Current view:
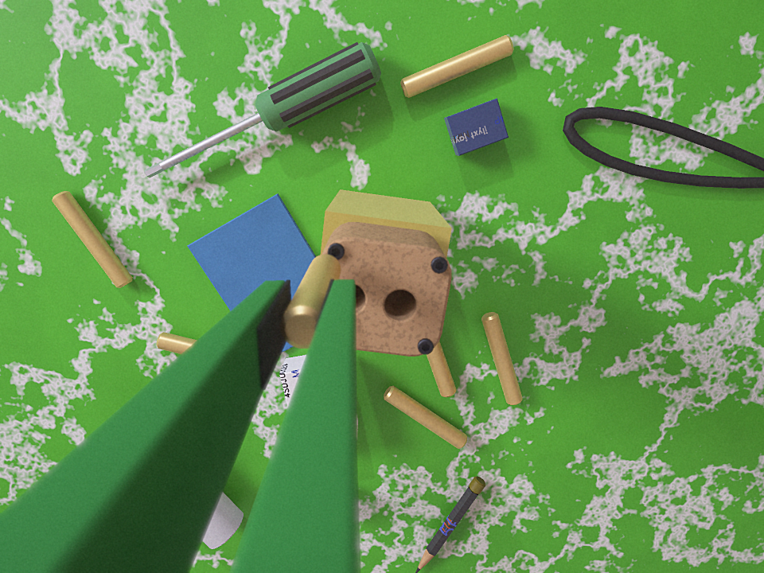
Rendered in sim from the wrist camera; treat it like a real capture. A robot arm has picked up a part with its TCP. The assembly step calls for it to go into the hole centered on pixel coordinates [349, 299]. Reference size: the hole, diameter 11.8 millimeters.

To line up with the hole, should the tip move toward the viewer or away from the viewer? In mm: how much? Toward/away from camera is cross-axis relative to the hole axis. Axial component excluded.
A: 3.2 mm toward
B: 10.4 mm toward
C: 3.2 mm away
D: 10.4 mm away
D
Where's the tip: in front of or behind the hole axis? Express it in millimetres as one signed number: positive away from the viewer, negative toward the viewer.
-10.4
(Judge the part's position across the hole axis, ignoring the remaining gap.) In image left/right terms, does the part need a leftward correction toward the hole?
No
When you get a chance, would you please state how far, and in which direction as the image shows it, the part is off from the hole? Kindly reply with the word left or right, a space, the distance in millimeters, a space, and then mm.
left 10.6 mm
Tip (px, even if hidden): (325, 268)
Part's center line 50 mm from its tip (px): (308, 313)
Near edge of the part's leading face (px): (328, 258)
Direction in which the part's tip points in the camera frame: [-0.01, -0.26, 0.97]
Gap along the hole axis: 6.3 mm
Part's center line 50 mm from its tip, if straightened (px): (307, 315)
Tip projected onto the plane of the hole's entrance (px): (327, 264)
